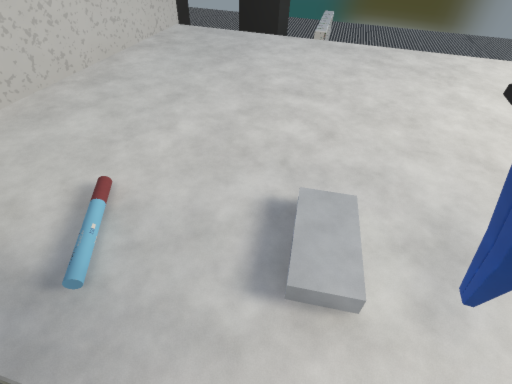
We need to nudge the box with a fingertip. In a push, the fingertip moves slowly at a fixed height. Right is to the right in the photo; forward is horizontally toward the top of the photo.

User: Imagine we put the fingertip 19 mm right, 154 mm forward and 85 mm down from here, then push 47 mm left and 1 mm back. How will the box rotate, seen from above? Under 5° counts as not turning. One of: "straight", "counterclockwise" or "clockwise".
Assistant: counterclockwise
